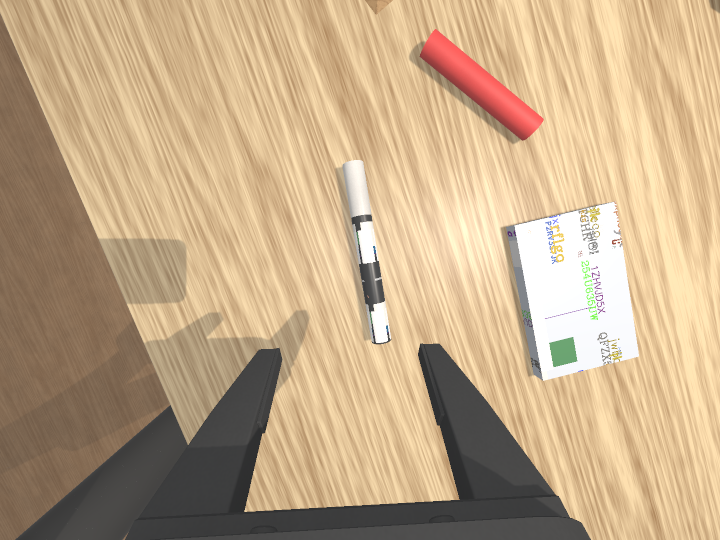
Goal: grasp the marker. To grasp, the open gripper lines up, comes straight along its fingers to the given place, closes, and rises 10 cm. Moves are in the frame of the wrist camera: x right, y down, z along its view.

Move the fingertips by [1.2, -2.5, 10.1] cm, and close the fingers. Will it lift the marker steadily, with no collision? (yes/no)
yes

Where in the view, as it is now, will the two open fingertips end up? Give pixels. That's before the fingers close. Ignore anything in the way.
[335, 279] and [404, 277]

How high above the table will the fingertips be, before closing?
1.1 cm

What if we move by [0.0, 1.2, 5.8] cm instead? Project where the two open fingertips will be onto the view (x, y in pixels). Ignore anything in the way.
[309, 343] and [397, 340]

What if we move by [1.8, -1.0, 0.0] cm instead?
[327, 328] and [463, 324]

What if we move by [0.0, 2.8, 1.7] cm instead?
[292, 402] and [410, 398]

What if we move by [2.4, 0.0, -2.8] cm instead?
[337, 383] and [523, 376]
